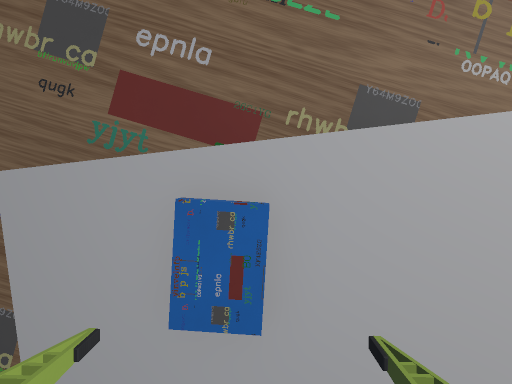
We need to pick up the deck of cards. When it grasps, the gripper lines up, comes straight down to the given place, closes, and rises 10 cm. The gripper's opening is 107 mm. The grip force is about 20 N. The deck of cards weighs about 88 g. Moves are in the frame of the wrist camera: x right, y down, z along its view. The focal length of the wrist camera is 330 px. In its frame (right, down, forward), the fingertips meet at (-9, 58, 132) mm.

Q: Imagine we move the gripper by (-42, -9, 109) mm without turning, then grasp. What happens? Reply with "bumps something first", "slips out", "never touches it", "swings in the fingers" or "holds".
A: bumps something first
